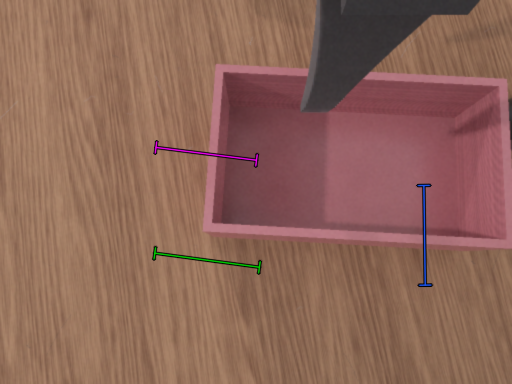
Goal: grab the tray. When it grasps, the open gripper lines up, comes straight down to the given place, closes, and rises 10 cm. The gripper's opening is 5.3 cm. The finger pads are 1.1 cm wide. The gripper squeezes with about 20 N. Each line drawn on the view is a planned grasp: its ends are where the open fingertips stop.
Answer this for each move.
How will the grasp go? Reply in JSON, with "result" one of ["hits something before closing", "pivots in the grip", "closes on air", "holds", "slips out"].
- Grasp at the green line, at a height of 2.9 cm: {"result": "closes on air"}
